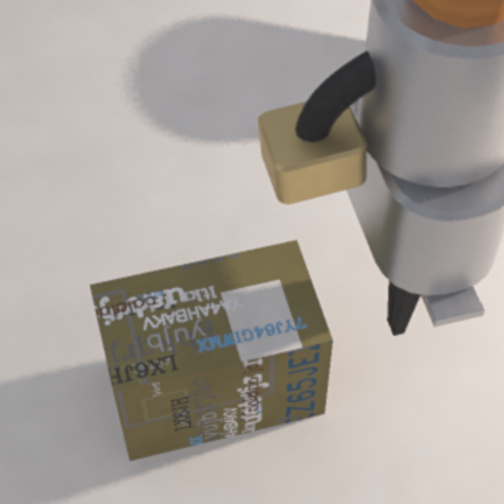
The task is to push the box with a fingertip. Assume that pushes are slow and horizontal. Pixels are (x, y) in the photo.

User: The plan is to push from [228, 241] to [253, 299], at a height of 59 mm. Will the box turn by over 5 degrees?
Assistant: Yes.
